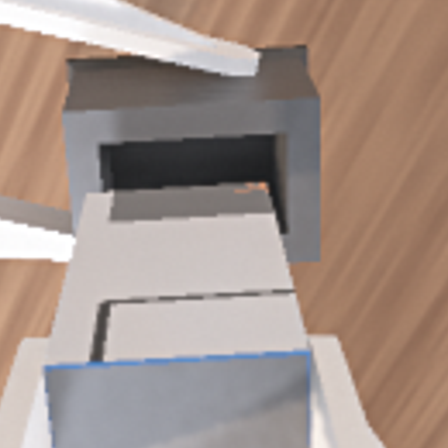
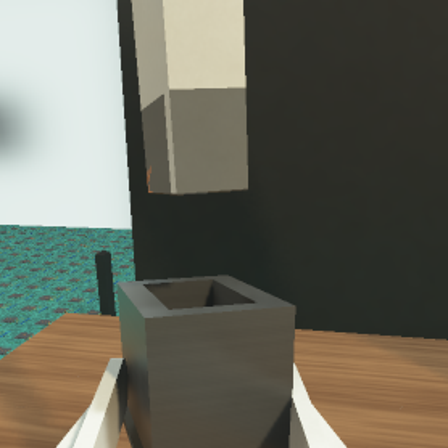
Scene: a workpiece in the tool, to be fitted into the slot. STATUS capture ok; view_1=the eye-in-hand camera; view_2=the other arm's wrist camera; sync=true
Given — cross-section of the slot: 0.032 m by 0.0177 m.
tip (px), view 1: (178,229)
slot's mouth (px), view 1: (195,189)
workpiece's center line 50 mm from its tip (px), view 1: (179,356)
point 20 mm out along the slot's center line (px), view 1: (198,228)
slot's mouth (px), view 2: (194,292)
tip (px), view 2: (193,192)
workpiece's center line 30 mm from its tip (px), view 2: (182,17)
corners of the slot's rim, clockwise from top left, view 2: (142,284), (212,279), (257,302), (168,309)
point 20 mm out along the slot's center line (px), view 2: (191,196)
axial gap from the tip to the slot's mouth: 20.8 mm
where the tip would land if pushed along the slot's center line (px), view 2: (196,294)
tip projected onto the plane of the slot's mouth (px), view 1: (177,189)

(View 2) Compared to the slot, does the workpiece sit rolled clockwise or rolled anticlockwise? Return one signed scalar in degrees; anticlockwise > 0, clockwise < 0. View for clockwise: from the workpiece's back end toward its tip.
1

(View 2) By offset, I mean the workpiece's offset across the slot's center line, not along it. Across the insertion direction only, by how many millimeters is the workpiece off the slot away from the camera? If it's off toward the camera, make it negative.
-3.0 mm

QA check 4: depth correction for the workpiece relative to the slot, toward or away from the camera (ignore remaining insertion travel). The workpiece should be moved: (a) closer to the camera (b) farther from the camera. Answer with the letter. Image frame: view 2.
b

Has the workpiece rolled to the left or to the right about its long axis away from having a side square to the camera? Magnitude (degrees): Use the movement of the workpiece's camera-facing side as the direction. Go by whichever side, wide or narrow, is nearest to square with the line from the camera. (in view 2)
right, 15°

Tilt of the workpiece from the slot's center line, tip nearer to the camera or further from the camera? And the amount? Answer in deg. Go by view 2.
further, 1°

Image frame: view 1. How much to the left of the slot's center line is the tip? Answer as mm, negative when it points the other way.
3.1

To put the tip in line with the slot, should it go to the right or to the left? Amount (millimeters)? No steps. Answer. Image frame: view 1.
right, 3.1 mm
